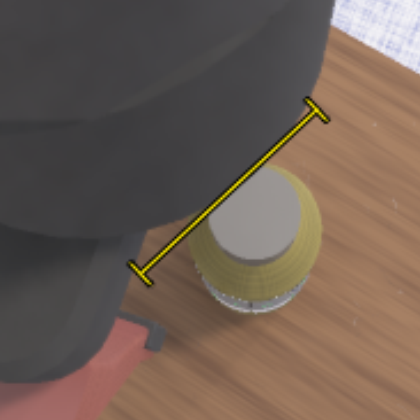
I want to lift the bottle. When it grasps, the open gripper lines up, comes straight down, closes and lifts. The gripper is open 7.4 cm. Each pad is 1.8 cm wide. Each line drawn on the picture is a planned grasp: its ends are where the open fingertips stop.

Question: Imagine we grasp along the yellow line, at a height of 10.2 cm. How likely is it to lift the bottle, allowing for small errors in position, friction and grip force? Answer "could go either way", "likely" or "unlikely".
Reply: likely
